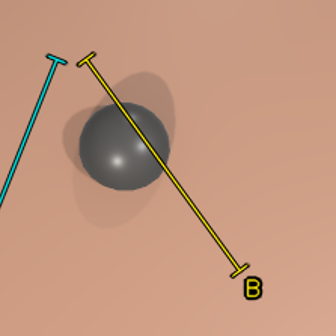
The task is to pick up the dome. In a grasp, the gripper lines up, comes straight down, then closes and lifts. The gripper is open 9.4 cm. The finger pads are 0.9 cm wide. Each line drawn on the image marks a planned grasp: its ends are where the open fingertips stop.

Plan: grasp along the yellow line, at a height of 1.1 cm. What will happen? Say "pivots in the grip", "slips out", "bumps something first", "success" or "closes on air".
slips out
